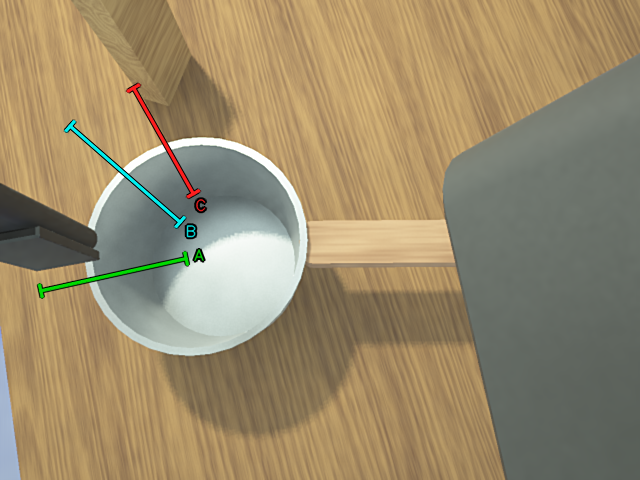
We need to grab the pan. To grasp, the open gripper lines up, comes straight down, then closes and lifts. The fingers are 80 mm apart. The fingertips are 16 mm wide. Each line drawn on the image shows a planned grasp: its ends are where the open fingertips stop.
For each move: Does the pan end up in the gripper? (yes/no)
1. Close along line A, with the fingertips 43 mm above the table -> yes
